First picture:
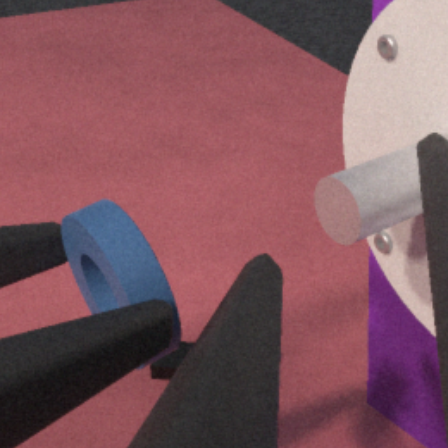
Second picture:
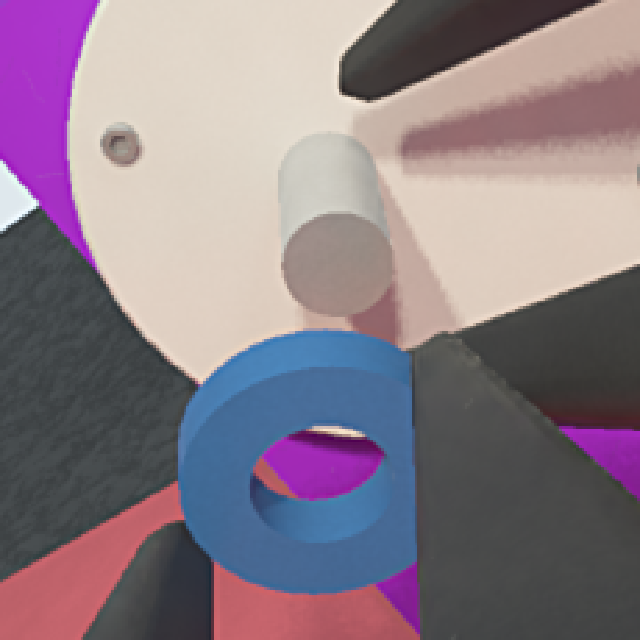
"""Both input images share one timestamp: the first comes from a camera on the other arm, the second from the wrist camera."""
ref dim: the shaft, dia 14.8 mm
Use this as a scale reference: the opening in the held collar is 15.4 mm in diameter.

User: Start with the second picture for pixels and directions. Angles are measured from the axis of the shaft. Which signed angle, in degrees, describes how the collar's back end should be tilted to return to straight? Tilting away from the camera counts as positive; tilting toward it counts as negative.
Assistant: -8°

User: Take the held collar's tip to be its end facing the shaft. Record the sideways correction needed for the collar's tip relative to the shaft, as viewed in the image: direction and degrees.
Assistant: Right, 2°

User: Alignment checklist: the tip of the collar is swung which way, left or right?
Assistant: left

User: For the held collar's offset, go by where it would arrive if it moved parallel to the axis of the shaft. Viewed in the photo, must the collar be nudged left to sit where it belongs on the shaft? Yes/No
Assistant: No

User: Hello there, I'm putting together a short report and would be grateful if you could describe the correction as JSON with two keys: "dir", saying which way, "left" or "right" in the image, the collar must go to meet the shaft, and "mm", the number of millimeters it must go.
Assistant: {"dir": "right", "mm": 4.5}

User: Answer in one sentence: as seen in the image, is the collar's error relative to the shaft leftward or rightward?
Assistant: Its error is leftward.

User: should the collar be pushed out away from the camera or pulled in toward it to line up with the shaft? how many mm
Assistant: pulled in toward the camera, 3.2 mm
